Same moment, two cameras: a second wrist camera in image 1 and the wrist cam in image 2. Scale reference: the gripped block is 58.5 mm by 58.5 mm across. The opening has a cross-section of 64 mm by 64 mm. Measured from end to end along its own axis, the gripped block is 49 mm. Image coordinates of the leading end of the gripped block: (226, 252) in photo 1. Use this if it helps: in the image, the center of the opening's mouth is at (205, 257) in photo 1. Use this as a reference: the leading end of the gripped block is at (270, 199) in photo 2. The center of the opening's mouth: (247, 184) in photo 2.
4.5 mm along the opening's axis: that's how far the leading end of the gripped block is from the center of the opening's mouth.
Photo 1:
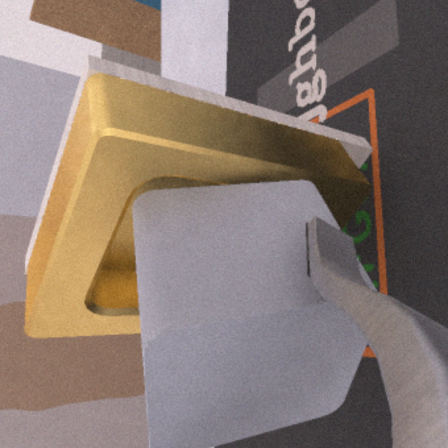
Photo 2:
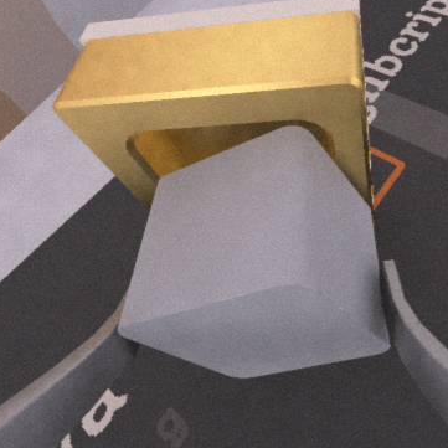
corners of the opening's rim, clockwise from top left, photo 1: (144, 175), (320, 204), (244, 310), (84, 313)
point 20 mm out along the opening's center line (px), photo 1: (219, 304)
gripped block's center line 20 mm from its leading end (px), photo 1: (239, 297)
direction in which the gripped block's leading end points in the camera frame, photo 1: [-0.33, -0.59, 0.74]
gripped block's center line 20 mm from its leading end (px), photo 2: (267, 249)
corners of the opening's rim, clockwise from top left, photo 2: (120, 136), (323, 121), (343, 221), (196, 227)
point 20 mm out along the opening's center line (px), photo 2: (240, 235)
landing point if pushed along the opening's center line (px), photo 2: (271, 188)
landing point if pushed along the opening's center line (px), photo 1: (223, 242)
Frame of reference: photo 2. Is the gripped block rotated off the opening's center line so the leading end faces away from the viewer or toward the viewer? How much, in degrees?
6° away
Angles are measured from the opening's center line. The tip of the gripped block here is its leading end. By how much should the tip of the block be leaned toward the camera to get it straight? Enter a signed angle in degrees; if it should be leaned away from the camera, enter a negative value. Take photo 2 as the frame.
6°
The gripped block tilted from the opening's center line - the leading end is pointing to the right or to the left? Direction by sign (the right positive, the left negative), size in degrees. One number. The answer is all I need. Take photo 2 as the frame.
-2
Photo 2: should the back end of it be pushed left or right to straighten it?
left
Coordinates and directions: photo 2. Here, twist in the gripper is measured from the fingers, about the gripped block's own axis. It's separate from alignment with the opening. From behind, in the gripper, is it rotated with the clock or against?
against
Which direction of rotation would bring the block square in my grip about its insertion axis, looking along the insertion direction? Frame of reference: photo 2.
Clockwise
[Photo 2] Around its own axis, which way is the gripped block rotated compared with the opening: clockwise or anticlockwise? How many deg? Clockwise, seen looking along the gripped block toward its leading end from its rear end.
20° anticlockwise
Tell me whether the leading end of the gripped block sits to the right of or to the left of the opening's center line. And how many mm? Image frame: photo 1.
7.3 mm right
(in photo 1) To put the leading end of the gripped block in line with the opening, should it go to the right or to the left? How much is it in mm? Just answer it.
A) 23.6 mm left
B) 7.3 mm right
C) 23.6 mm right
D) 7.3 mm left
D
